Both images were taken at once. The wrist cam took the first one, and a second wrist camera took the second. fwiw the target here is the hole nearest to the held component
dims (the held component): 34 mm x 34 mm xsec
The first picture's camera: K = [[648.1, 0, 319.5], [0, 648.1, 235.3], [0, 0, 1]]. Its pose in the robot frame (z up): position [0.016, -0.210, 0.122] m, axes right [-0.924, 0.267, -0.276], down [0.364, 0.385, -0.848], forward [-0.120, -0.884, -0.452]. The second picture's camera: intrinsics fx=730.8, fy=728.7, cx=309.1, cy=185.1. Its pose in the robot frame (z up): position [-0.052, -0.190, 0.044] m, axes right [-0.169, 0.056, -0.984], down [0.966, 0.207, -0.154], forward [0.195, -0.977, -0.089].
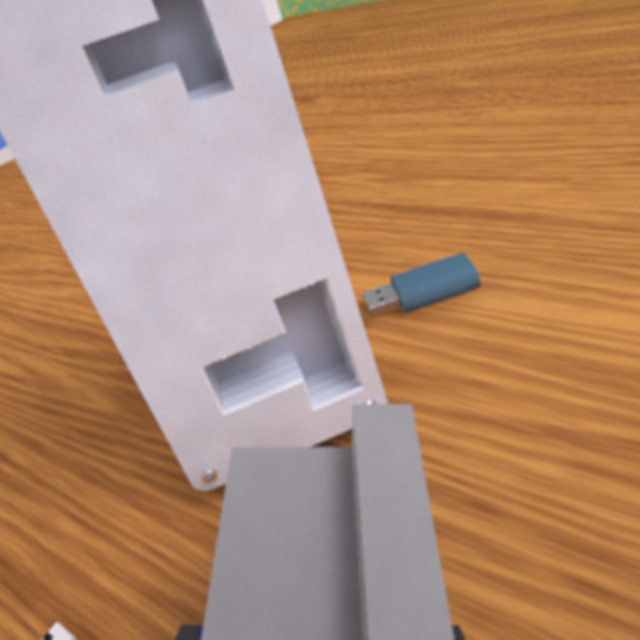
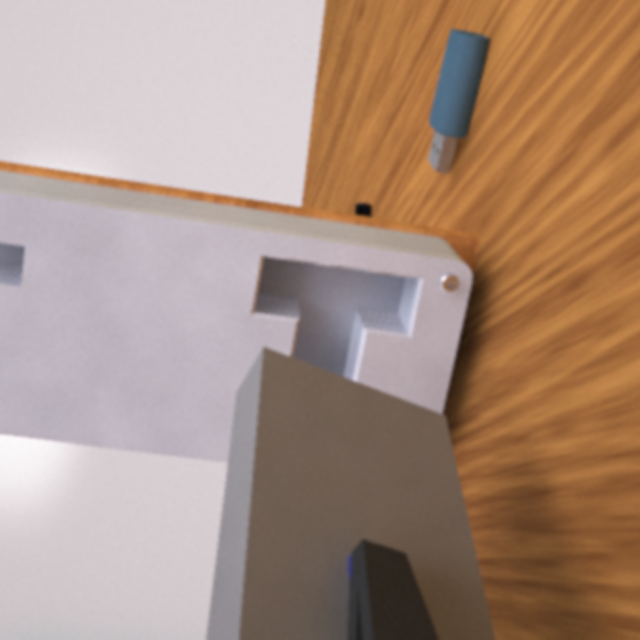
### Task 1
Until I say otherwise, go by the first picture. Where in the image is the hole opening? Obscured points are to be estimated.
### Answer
(279, 363)
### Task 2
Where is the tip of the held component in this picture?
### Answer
(320, 469)
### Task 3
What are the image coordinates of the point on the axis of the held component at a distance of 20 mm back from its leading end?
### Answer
(320, 562)
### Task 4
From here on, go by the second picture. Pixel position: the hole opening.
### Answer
(328, 342)
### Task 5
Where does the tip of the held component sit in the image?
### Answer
(311, 447)
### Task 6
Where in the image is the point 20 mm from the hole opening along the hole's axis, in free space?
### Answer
(336, 381)
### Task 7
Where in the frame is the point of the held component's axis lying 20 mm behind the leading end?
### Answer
(311, 551)
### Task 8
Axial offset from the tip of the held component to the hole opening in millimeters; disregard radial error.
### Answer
46.9 mm
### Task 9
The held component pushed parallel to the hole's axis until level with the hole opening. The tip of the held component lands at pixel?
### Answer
(300, 337)
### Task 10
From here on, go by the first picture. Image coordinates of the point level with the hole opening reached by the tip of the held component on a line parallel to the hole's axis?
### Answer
(272, 343)
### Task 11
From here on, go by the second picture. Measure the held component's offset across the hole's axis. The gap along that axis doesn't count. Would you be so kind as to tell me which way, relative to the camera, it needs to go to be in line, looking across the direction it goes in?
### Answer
Away from the camera
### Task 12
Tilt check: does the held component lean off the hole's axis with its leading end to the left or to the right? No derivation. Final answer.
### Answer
right
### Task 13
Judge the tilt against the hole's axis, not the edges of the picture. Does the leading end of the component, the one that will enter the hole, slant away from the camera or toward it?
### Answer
toward
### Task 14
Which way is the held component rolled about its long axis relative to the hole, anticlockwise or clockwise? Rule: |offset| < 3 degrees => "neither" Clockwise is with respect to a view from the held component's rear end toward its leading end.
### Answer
clockwise
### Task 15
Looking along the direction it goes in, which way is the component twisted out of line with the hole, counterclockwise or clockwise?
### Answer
It's twisted 16° clockwise out of line.
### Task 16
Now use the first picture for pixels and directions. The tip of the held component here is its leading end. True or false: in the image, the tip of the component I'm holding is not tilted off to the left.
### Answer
True
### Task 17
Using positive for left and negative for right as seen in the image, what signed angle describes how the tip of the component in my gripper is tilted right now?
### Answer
-16°
